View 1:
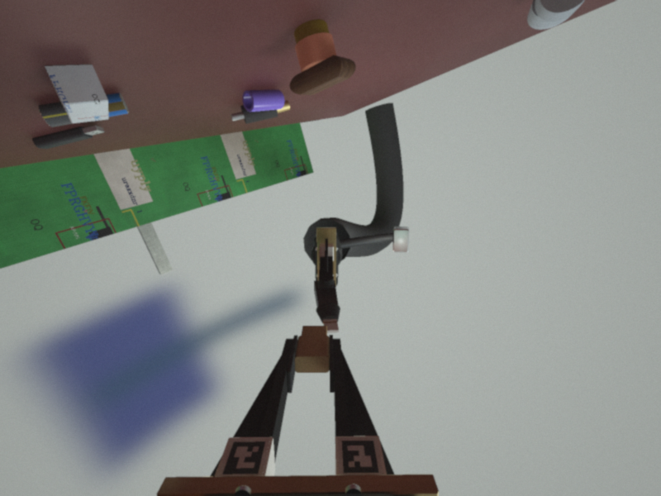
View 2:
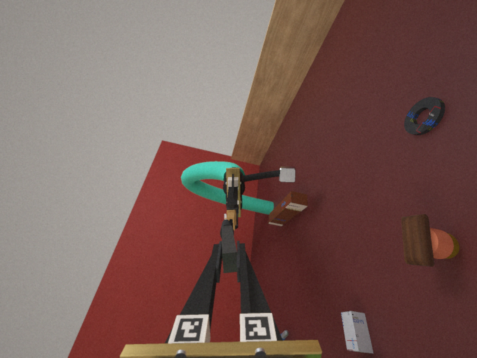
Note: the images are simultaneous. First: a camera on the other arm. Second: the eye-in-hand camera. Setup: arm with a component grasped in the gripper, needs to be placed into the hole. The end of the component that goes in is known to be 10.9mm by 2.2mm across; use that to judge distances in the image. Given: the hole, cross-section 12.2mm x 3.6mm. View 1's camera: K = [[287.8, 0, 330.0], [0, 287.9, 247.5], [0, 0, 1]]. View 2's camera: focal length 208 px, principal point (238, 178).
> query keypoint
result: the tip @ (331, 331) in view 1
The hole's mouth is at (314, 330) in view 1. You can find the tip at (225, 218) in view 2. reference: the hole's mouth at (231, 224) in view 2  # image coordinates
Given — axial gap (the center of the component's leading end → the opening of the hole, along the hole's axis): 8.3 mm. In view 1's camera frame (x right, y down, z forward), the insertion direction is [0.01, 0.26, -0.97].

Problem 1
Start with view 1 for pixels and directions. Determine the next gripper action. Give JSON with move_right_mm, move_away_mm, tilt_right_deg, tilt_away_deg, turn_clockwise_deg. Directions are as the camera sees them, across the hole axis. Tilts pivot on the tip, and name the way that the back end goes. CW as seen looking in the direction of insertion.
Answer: {"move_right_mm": -12.0, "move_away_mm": -5.2, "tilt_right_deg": 5, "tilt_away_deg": 6, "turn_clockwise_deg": 1}
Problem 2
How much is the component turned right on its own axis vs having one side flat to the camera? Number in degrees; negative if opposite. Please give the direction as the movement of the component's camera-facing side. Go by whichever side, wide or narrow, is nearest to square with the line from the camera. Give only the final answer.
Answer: 8
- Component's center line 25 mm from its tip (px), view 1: (328, 312)
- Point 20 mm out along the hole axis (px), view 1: (316, 316)
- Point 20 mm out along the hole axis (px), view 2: (230, 232)
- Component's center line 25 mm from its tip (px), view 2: (226, 230)
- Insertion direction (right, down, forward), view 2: [0.00, -0.26, 0.97]
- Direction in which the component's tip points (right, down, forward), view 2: [-0.11, -0.34, 0.93]
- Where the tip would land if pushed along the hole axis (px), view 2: (225, 214)
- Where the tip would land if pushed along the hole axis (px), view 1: (331, 337)
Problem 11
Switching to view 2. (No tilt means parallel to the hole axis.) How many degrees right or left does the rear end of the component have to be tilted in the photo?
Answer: 6° left.
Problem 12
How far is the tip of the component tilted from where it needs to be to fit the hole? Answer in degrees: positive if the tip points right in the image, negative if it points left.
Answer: -6°
